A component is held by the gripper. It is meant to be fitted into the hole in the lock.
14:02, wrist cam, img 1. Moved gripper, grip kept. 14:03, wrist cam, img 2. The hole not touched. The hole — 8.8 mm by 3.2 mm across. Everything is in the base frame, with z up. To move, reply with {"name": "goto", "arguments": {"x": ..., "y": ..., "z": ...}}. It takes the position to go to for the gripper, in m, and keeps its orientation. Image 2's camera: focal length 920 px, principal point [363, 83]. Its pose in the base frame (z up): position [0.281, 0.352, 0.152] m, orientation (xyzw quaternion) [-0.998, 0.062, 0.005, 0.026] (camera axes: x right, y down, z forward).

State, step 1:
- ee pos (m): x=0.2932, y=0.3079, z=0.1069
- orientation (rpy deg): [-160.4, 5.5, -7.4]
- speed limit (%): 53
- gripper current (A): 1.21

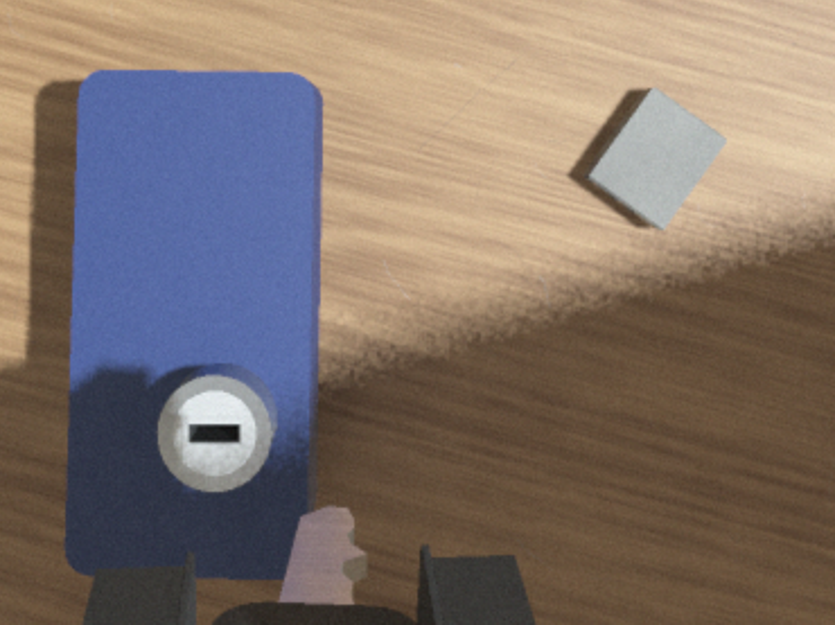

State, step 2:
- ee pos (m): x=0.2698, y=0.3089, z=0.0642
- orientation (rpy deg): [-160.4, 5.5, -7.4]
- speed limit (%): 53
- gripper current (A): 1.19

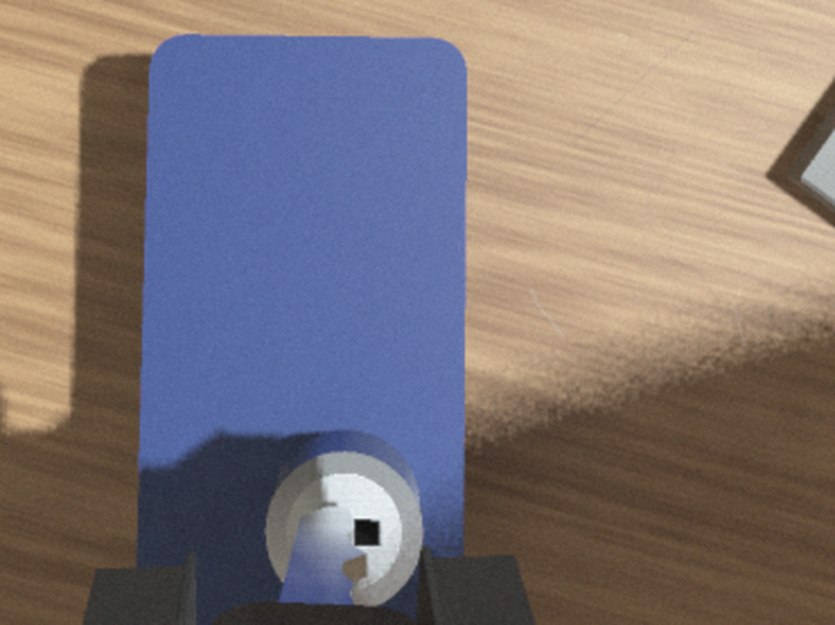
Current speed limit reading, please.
53%

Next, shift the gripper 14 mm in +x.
{"name": "goto", "arguments": {"x": 0.2838, "y": 0.3089, "z": 0.0642}}
